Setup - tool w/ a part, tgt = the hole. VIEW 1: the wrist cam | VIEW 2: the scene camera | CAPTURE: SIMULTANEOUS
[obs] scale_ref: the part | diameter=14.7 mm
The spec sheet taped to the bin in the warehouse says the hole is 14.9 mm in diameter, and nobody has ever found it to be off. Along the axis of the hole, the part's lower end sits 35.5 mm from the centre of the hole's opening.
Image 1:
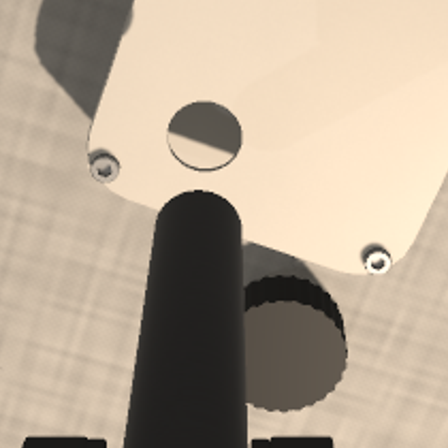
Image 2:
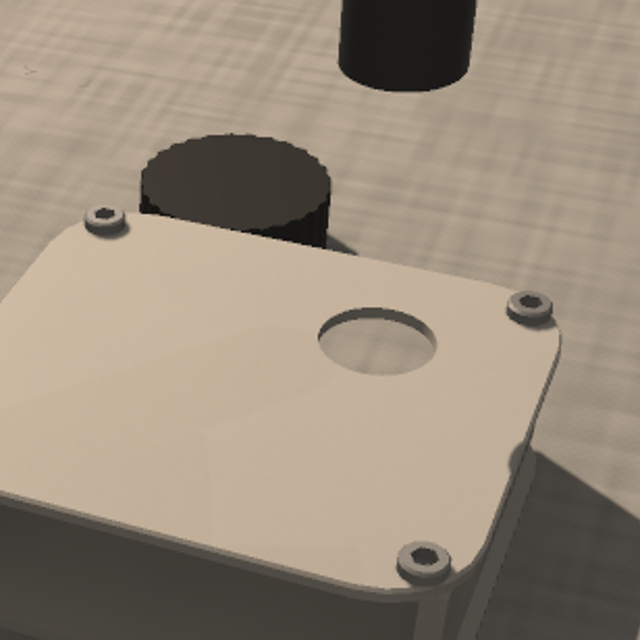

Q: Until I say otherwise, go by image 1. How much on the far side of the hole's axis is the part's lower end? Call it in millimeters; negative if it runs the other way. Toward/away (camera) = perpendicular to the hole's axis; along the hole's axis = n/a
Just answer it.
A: 3.2

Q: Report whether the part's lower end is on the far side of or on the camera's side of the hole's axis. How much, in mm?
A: Far side, 3.2 mm

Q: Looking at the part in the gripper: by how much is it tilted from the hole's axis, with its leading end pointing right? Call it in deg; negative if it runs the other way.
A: -1
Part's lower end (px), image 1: (198, 229)
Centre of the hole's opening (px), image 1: (204, 136)
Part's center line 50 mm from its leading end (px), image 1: (188, 402)
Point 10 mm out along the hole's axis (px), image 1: (202, 155)
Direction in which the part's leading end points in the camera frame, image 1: [-0.04, -0.40, 0.92]
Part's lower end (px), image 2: (403, 62)
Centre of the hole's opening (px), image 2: (377, 340)
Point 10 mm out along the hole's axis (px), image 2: (385, 272)
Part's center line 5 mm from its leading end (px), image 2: (407, 19)
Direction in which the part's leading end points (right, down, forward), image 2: [0.04, 0.73, 0.69]
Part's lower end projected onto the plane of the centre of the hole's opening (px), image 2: (371, 325)
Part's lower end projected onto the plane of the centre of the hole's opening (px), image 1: (207, 152)
